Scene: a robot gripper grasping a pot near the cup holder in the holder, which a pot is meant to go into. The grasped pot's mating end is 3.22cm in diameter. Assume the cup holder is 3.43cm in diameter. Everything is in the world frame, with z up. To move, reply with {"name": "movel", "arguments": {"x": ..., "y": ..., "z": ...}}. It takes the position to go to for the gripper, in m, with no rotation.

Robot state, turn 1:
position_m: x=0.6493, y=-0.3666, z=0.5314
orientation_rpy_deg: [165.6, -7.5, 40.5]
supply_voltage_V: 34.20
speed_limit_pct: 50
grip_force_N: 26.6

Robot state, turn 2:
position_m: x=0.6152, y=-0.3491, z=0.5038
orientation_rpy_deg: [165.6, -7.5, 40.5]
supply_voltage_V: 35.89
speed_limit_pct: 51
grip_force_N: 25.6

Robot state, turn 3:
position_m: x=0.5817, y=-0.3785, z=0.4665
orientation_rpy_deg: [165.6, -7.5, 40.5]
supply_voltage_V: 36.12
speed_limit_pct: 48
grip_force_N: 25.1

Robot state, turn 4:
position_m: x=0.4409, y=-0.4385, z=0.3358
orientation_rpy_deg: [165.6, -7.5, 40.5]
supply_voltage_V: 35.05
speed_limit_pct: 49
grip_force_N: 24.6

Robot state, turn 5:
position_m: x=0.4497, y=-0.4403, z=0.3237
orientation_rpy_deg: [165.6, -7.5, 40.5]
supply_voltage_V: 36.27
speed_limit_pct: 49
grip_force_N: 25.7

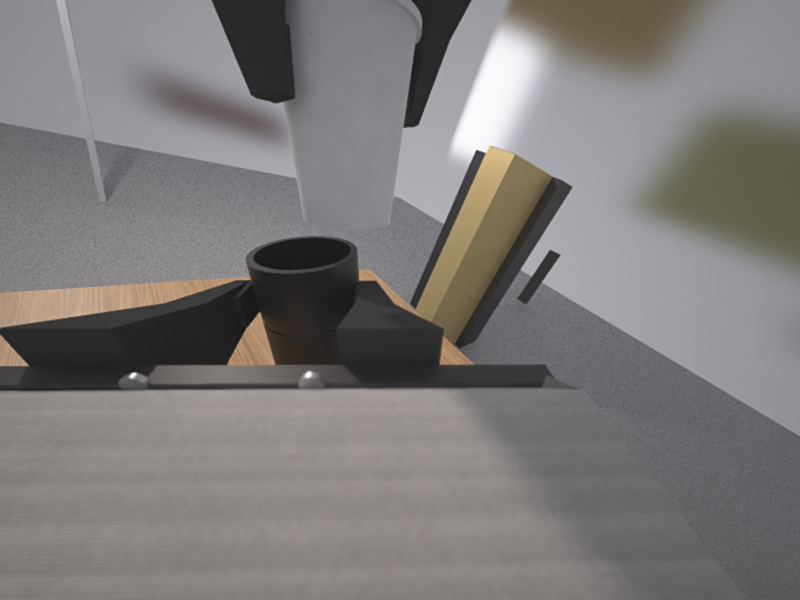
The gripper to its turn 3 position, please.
{"name": "movel", "arguments": {"x": 0.5817, "y": -0.3785, "z": 0.4665}}
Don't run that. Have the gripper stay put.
{"name": "movel", "arguments": {"x": 0.4497, "y": -0.4403, "z": 0.3237}}
